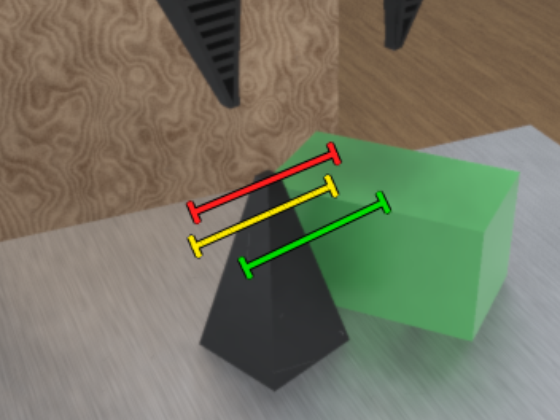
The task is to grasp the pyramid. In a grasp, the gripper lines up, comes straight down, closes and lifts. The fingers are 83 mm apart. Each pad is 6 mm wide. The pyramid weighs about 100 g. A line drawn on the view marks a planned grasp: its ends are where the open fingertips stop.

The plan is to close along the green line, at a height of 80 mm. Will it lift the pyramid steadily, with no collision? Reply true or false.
false
